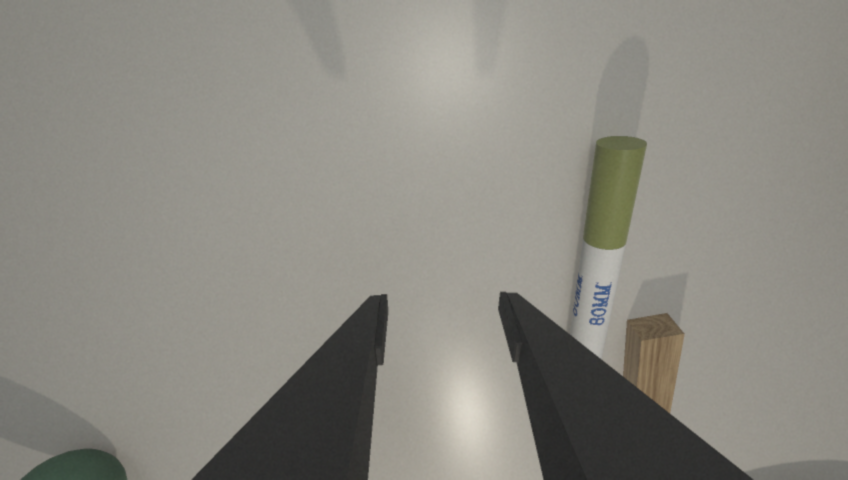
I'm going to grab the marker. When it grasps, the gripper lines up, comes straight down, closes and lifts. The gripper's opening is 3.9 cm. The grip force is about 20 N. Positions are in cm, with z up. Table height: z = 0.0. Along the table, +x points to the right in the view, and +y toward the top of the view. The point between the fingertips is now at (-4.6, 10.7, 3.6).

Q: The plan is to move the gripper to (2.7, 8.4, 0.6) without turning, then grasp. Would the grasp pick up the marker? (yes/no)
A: yes
